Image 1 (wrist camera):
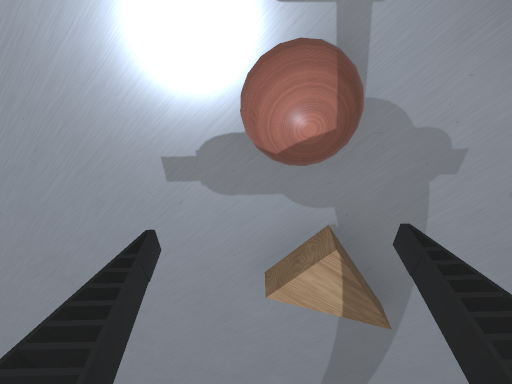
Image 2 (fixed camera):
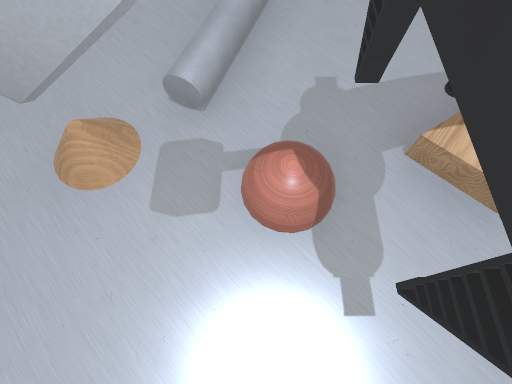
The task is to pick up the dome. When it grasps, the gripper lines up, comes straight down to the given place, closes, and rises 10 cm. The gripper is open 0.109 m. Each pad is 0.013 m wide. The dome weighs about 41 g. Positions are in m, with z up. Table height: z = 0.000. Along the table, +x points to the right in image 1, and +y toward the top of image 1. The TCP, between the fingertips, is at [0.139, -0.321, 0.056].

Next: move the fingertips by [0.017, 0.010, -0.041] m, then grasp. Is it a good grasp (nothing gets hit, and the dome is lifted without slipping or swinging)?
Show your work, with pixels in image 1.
Open fingertips: [205, 174] and [399, 168]
Their height above the table: 0.015 m
Way in: clear.
The fingers overlap it by 0.004 m from their tips.
They only catch its edge, so the first finger pushes it aside.
Answer: No.
